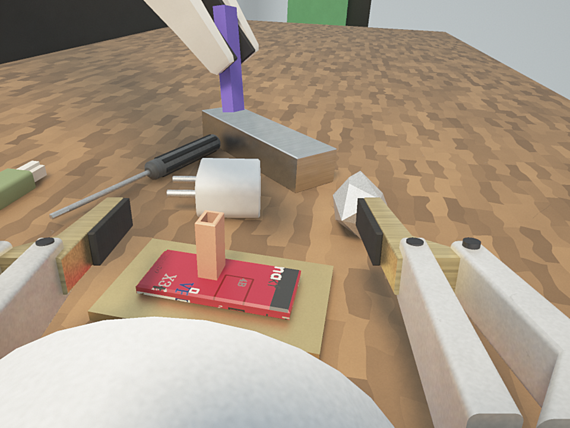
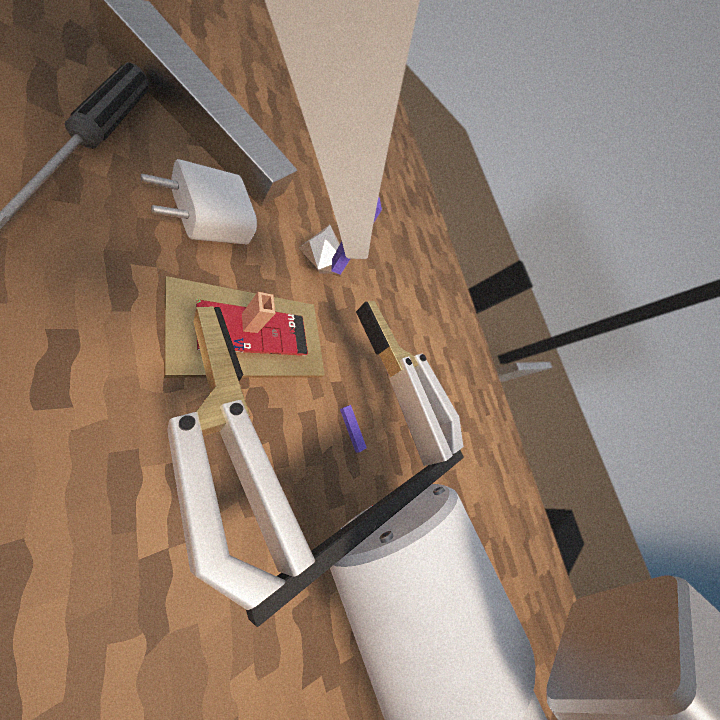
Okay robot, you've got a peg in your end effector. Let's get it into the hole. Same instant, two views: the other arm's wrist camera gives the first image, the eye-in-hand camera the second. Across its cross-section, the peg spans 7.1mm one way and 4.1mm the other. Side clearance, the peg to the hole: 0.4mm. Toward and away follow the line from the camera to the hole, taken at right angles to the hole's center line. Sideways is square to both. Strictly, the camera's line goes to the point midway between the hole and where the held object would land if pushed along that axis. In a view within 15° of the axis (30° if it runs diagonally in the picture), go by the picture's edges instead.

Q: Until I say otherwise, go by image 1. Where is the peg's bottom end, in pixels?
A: (233, 111)

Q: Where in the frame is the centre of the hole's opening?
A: (209, 217)

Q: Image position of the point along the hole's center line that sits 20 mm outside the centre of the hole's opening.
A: (207, 170)

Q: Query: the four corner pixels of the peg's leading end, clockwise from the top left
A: (222, 112), (233, 109), (244, 109), (233, 112)

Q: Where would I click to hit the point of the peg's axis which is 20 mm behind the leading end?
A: (228, 46)

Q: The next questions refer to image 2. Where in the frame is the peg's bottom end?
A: (335, 266)

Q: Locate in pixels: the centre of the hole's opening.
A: (266, 302)

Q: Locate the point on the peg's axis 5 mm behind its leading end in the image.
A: (341, 258)

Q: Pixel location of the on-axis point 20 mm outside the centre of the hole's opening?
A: (283, 281)

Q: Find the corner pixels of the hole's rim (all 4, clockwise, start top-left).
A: (261, 294), (270, 296), (272, 310), (262, 308)

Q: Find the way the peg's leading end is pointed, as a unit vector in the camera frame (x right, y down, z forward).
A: [-0.49, 0.46, 0.74]

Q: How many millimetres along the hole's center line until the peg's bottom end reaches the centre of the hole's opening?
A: 45 mm

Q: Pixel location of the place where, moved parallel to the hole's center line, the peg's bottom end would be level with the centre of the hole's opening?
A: (289, 313)

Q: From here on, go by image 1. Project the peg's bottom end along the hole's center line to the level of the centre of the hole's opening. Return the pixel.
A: (234, 227)

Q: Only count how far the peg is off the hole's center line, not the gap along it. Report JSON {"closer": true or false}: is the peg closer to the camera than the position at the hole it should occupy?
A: {"closer": true}

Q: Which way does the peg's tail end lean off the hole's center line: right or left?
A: Left

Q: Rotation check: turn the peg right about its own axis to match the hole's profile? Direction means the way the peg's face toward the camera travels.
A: Yes

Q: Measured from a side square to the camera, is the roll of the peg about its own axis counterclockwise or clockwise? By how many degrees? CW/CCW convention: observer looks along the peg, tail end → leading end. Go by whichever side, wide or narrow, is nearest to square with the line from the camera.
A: 31° clockwise

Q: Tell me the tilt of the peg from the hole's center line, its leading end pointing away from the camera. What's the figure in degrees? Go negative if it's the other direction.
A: -10

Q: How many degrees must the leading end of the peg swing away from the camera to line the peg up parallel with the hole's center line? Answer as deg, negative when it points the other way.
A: 10
